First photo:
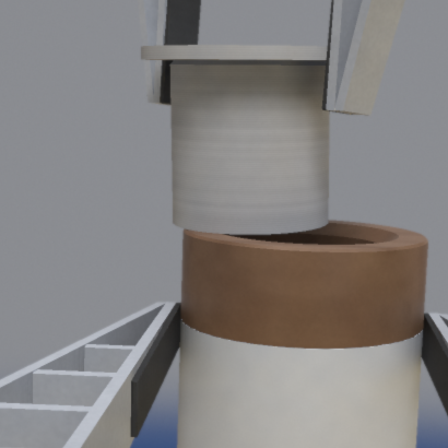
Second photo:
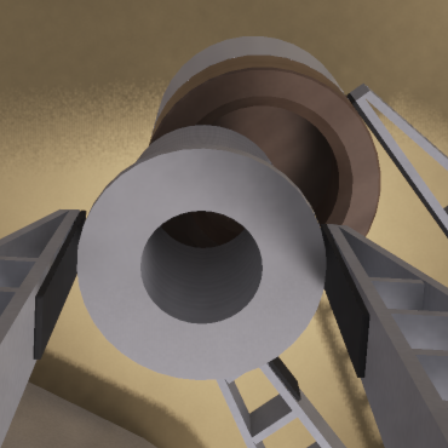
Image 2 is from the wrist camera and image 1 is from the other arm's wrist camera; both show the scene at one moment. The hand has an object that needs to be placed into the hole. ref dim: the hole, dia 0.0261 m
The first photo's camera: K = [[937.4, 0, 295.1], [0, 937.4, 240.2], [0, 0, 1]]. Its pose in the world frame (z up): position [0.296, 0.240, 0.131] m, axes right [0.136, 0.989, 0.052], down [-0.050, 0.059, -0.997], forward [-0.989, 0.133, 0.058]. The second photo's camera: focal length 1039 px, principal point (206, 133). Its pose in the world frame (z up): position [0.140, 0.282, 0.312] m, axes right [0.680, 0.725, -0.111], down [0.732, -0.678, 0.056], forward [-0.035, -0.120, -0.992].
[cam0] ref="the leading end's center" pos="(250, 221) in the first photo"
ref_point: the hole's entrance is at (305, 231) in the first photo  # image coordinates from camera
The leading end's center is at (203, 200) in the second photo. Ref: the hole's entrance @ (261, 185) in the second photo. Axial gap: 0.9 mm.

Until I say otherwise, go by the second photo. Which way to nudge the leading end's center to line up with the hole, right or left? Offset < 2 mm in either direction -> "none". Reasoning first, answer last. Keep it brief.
Leading end at (203, 200), hole at (261, 185)
Gap along the axis ≈ 0.9 mm
Pushed straight in, it lands at (203, 198)
Its miss has a component of 59.0 px left
Scale that way ≈ 6.04 px/mm
Offset = 59.0 / 6.04 = 9.8 mm
Final answer: right

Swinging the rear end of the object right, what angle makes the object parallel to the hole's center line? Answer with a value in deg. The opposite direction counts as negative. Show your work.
Leading end at (203, 200)
20 mm back along its center line: (202, 245)
If it were straight, that would be at (202, 238)
The difference has a component of 0.5 px left
At about 6.83 px/mm, that's 0.5 / 6.83 = 0.1 mm
Its rear end leans asin(0.1 / 20) = 0° that way
Final answer: 0

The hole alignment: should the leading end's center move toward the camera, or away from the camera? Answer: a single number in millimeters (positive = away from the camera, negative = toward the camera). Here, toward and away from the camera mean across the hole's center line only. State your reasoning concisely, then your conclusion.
The second photo: leading end at (203, 200), hole at (261, 185)
The first photo: leading end at (250, 221), hole at (305, 231)
Let g be the gap along the axis, d the offset away from the second photo's camera, and s the offset to the right in the second photo
s ≈ -9.8 mm
In the second photo it looks 0.8 mm out along the axis: 0.27 g + 0.96 d + 0.1 s = 0.8
In the first photo it looks 1.3 mm out along the axis: 0.99 g - 0.1 d - 0.06 s = 1.3
Solving: g = 0.9 mm, d = 1.6 mm
Final answer: -1.6

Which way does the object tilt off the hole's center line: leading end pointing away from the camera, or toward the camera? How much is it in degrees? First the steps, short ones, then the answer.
If it were straight, the object would be seen about 16° from end-on
It's seen about 20° from end-on
Its rear end leans 20 - 16 = 4° away from the camera, so its leading end points toward the camera
Final answer: toward, 4 degrees
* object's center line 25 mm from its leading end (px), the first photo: (250, 67)
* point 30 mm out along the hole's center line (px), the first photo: (314, 42)
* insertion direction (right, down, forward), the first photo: [-0.04, 0.99, 0.13]
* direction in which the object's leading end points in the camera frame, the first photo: [-0.01, 0.98, 0.18]
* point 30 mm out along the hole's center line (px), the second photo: (271, 243)
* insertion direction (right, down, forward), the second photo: [0.01, -0.22, 0.98]
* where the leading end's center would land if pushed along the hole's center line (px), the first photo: (250, 226)
